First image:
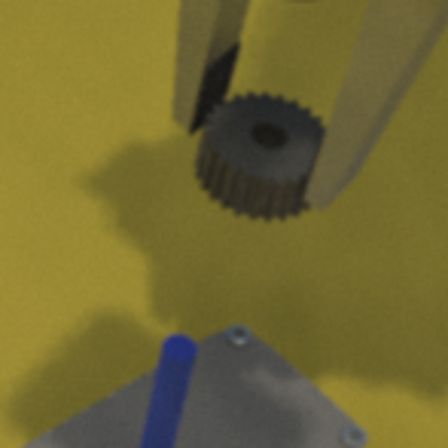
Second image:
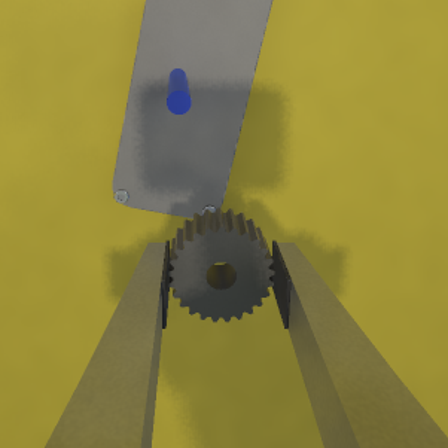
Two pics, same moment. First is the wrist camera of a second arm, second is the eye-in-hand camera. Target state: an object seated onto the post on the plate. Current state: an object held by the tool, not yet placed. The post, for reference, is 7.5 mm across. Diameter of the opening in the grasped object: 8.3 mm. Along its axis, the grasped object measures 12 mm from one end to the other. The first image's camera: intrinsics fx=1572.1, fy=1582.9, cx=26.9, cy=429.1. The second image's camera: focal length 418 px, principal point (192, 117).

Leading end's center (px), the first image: (257, 176)
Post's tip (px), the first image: (179, 347)
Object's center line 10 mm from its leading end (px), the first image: (267, 142)
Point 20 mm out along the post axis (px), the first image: (195, 280)
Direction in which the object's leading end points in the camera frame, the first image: [-0.11, 0.61, 0.79]
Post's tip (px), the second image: (179, 102)
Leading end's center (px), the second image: (218, 252)
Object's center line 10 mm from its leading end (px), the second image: (220, 272)
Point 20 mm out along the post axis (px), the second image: (179, 117)
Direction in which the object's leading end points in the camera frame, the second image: [0.00, -0.22, 0.98]
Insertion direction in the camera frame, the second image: [-0.04, -0.23, 0.97]
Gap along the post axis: 13.3 mm
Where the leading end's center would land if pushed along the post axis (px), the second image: (214, 230)
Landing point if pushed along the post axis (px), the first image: (245, 220)

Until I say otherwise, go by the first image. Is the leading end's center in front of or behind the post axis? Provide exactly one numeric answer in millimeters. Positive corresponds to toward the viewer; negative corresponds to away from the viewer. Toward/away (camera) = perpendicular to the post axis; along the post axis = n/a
-43.4

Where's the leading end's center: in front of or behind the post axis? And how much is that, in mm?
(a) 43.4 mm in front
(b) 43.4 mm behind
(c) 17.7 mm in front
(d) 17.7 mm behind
b
